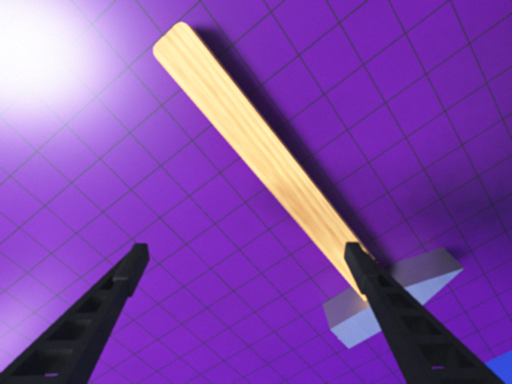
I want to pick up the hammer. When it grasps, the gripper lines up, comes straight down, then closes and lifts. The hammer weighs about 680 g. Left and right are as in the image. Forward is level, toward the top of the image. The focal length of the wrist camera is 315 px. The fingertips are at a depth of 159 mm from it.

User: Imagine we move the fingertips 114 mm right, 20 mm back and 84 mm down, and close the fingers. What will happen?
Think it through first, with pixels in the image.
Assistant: Open fingertips: (331, 210) and (455, 209)
Their height above the table: 6 mm
Way in: a finger hits the hammer at (336, 214).
Answer: A finger hits the hammer on the way in.
